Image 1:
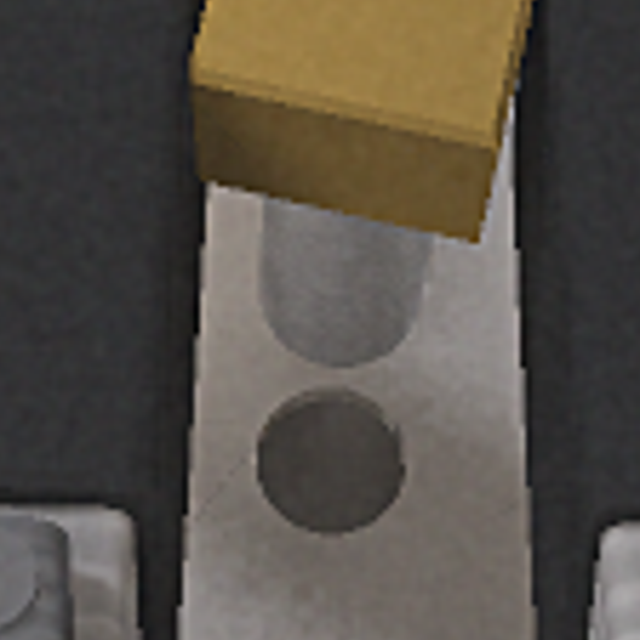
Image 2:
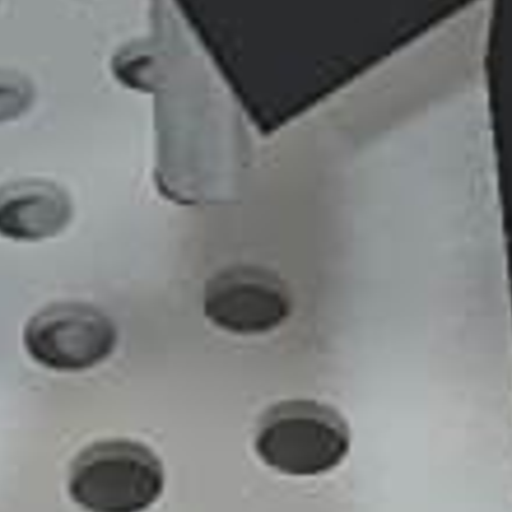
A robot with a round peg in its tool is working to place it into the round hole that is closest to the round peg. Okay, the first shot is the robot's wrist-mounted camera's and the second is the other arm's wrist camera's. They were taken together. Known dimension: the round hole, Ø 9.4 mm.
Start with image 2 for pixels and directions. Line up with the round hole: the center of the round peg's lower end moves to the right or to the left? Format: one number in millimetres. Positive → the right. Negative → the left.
4.2

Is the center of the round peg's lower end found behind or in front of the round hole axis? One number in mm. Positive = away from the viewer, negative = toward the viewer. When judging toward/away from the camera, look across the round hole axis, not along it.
-1.7

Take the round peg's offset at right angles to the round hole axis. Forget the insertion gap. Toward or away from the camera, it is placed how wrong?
Too much toward the camera

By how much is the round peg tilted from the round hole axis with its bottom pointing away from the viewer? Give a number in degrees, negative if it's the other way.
-1

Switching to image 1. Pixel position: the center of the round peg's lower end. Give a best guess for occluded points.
(339, 297)

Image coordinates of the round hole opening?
(331, 460)

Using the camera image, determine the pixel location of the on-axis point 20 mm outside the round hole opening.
(335, 366)

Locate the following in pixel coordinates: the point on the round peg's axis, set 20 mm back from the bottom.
(353, 173)

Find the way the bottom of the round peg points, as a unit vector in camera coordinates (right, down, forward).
[0.00, 0.44, 0.90]

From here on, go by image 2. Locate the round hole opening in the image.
(246, 298)

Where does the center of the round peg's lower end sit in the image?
(203, 179)

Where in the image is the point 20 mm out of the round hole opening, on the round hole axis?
(246, 156)

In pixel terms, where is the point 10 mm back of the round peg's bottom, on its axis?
(201, 101)

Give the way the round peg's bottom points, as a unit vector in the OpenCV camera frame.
[0.05, 0.81, 0.58]

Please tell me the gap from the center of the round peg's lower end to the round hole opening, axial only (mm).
18.5

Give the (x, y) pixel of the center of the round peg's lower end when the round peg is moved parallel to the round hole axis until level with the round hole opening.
(205, 310)

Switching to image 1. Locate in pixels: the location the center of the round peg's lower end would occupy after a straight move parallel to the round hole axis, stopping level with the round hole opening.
(335, 390)
